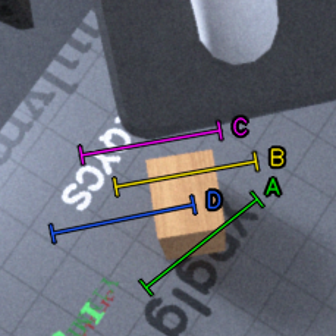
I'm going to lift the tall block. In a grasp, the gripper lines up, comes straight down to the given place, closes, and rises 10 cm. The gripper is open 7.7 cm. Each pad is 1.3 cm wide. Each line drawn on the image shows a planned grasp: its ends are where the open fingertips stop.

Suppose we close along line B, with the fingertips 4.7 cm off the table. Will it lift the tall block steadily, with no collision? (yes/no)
yes
